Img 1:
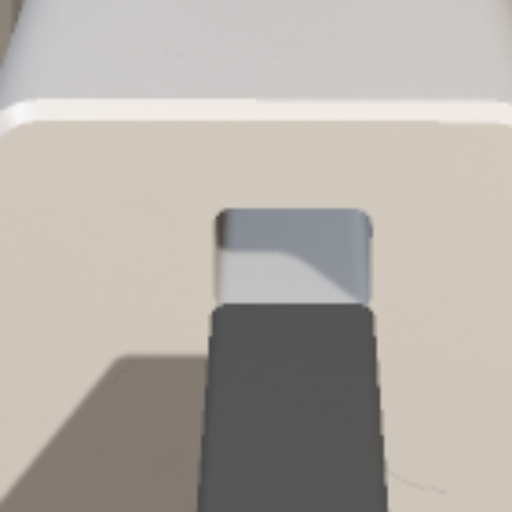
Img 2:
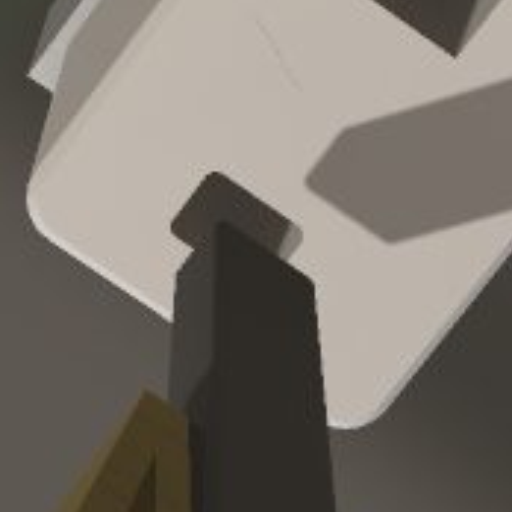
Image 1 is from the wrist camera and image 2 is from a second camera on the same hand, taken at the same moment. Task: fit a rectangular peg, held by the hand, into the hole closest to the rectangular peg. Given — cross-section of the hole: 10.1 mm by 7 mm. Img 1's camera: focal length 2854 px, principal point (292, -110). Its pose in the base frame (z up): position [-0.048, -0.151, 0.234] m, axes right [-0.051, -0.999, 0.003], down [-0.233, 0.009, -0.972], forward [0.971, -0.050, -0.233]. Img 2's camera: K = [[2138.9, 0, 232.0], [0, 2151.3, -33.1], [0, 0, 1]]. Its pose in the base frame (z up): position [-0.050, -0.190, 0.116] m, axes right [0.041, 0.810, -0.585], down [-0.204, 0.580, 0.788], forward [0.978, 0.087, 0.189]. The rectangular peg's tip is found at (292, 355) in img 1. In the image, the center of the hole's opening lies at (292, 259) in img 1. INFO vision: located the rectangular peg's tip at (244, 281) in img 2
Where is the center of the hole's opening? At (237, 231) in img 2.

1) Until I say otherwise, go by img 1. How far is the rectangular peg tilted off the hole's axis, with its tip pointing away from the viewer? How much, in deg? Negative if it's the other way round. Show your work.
Tip at (292, 355)
20 mm back along its center line: (292, 503)
If it were straight, that would be at (292, 503)
The difference has a component of 0.0 px toward the viewer
At about 17.41 px/mm, that's 0.0 / 17.41 = 0.0 mm
Its rear end leans asin(0.0 / 20) = 0° that way
So: 0

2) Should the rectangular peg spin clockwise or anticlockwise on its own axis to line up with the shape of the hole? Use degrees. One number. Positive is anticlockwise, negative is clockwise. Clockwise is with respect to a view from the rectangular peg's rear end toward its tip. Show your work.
Across its tip, its midline runs from (210, 355) to (374, 355)
Matched to the hole, that would run from (210, 355) to (374, 356)
So it's rolled about 0°
So: 0

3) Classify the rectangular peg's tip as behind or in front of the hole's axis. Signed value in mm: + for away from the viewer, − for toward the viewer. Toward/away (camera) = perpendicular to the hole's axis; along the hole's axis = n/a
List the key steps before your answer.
Img 1: tip at (292, 355), hole at (292, 259)
Img 2: tip at (244, 281), hole at (237, 231)
Let g be the gap along the axis, d the offset away from img 1's camera, and s the offset to the right in img 1
s ≈ 0.0 mm
In img 1 it looks 5.7 mm out along the axis: 0.36 g + 0.93 d = 5.7
In img 2 it looks 4.0 mm out along the axis: 0.35 g - 0.76 d - 0.55 s = 4.0
Solving: g = 13.4 mm, d = 0.9 mm
So: 0.9

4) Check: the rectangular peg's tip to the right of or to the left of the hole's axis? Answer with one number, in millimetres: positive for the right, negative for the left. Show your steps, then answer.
Tip at (292, 355), hole at (292, 259)
Gap along the axis ≈ 13.4 mm
Pushed straight in, it lands at (292, 274)
Its miss has a component of 0.4 px to the left
Scale that way ≈ 15.55 px/mm
Offset = 0.4 / 15.55 = 0.0 mm
So: 0.0
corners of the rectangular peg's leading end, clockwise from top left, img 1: (210, 304), (374, 304), (373, 407), (211, 407)
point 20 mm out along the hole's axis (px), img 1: (292, 384)
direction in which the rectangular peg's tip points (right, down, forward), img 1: [0.00, -0.23, 0.97]
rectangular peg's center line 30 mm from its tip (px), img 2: (247, 454)
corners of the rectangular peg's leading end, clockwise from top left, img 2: (219, 215), (319, 283), (270, 347), (170, 279)
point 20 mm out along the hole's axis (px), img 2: (237, 324)
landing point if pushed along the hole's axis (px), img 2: (244, 222)
